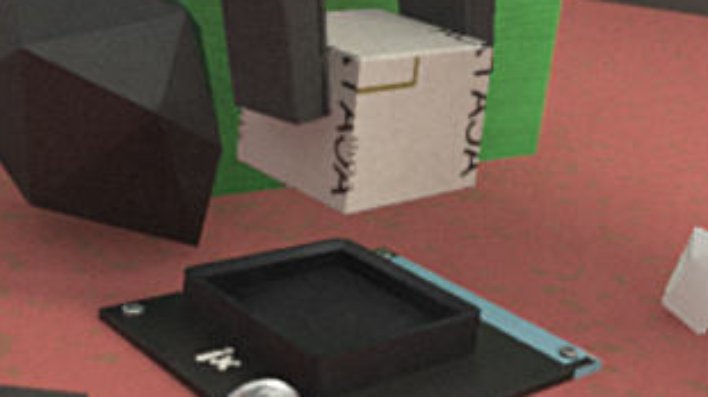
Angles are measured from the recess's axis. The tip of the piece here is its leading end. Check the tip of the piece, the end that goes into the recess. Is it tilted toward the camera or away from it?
Away from it
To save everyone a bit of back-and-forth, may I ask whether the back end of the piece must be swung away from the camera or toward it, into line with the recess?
Away
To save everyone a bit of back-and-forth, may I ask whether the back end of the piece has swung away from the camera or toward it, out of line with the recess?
Toward
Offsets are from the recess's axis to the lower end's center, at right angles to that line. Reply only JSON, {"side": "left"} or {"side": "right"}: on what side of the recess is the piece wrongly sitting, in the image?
{"side": "right"}
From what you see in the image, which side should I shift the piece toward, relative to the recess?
The left
